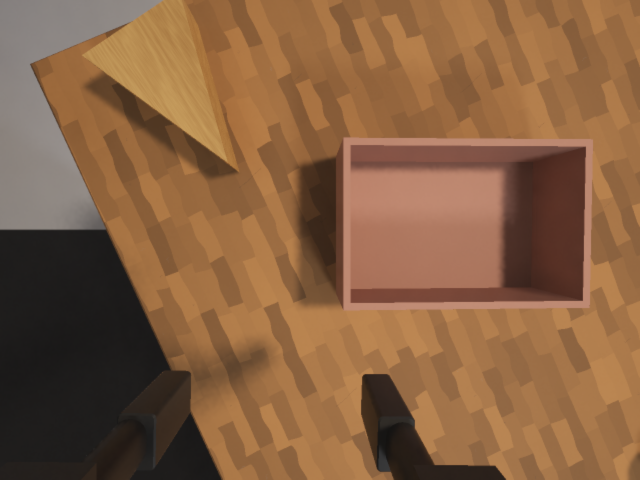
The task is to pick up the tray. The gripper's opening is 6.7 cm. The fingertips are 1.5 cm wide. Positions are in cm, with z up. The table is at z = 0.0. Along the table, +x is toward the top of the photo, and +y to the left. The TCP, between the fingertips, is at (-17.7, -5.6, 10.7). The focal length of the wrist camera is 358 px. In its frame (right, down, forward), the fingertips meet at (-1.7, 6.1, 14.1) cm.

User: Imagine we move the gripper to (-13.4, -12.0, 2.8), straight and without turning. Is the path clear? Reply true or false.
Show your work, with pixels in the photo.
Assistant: Path of the gripper's tip: (276, 393) to (391, 263)
Height above the table: 10.7 cm to 2.8 cm
After 8.0 cm, a finger hits the tray at (431, 305).
Answer: false
